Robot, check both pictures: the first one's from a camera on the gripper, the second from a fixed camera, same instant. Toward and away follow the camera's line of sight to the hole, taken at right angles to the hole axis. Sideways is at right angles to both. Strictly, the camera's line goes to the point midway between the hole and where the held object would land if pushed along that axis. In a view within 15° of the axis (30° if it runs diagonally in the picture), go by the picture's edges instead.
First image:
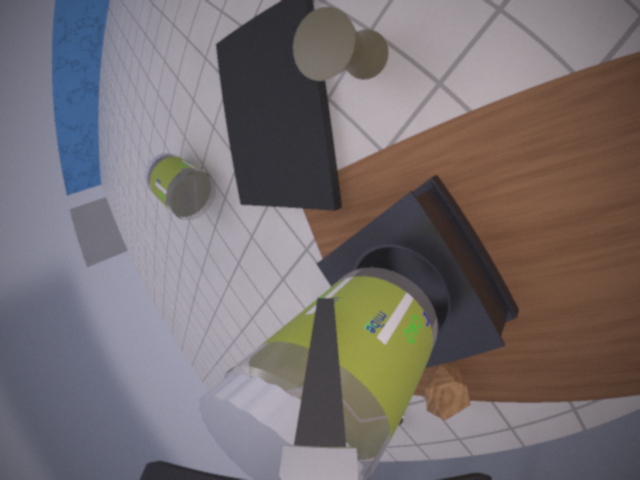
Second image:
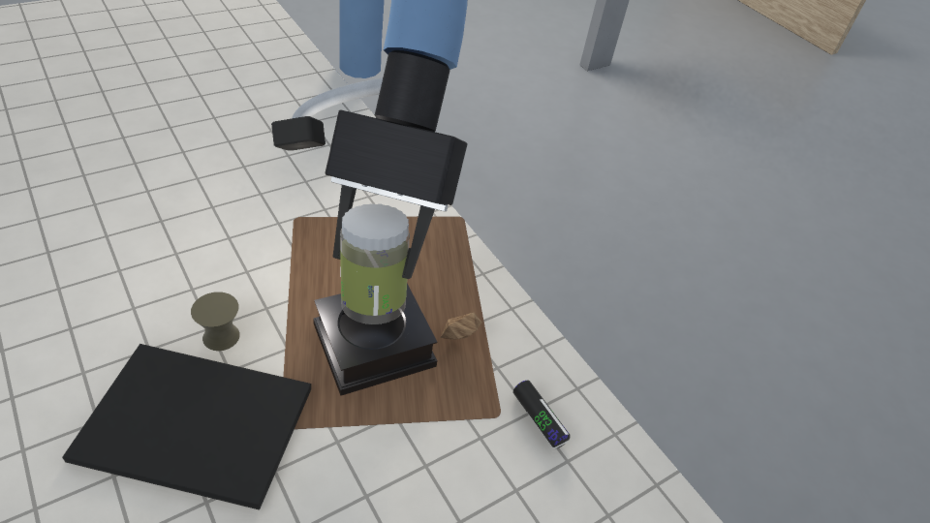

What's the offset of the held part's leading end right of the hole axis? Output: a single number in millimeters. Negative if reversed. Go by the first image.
2

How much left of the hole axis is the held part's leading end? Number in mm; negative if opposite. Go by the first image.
-2

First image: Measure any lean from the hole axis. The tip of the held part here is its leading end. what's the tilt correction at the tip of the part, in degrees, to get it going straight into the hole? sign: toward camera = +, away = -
+8°

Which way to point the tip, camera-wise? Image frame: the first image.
Toward the camera.

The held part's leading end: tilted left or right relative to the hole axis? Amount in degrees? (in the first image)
left, 6 degrees

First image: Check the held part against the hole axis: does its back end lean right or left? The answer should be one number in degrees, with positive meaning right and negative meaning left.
6

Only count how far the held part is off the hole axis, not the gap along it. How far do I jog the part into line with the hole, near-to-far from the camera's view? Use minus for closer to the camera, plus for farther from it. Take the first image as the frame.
+1 mm

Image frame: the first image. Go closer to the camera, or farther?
Farther.
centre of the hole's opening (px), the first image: [397, 297]
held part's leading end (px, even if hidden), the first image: [381, 320]
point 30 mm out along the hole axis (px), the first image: [370, 324]
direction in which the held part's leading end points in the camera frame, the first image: [0.52, -0.30, 0.80]
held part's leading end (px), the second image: [373, 304]
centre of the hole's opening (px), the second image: [372, 322]
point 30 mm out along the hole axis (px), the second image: [372, 302]
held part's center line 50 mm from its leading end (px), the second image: [374, 263]
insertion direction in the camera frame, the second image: [-0.11, 0.70, 0.71]
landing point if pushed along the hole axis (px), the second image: [373, 319]
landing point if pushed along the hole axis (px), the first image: [401, 299]

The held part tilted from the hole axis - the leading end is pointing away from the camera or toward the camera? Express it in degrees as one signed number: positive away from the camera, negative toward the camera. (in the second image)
-10
